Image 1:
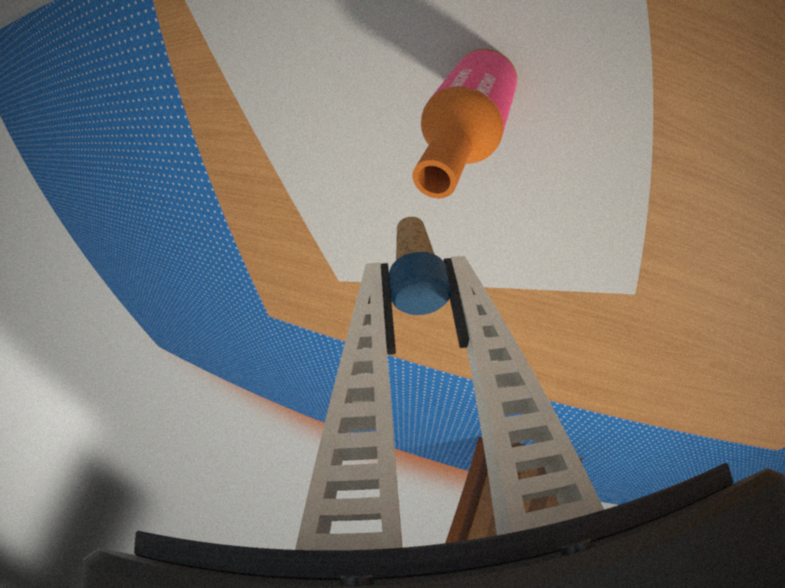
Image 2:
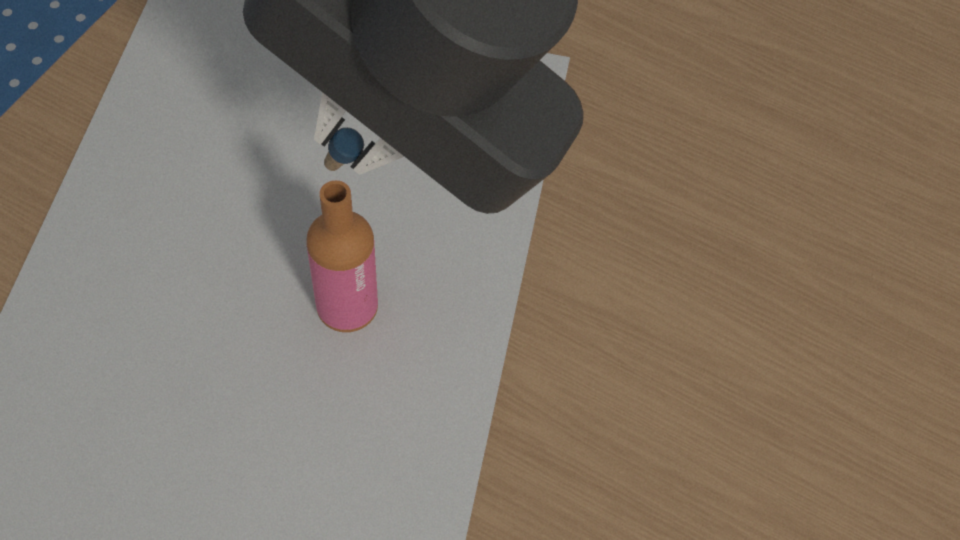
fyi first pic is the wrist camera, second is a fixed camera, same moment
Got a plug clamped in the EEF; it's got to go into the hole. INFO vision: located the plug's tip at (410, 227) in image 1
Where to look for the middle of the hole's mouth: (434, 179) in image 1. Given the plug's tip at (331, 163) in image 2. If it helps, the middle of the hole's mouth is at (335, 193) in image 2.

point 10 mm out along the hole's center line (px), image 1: (426, 195)
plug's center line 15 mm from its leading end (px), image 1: (415, 260)
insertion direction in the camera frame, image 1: [0.35, -0.74, 0.57]
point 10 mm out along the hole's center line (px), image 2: (334, 182)
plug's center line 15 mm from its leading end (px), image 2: (340, 152)
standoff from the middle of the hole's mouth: 27.9 mm
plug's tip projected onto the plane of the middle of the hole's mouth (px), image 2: (335, 193)
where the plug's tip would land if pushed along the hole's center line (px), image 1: (434, 180)

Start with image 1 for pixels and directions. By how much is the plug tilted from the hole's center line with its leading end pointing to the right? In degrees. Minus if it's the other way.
-22.6

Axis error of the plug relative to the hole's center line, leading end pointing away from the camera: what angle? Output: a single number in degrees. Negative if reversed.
+9.3
